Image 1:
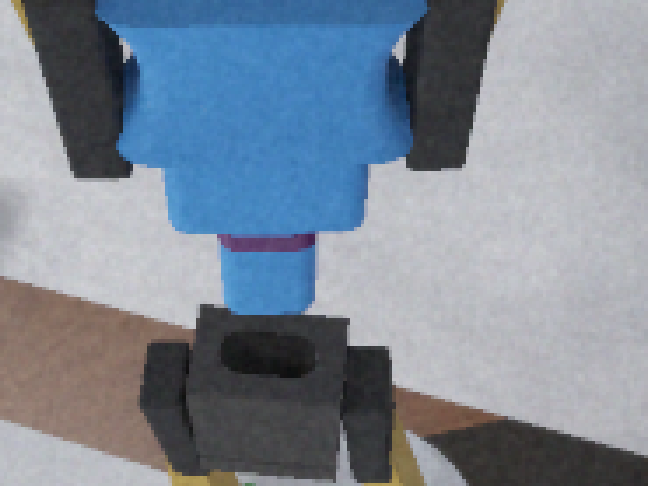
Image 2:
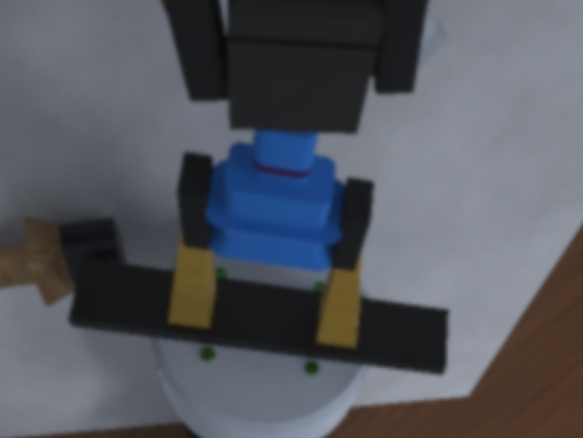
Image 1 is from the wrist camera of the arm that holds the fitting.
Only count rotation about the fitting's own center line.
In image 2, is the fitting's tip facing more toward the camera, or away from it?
Toward
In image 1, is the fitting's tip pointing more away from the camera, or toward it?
Away
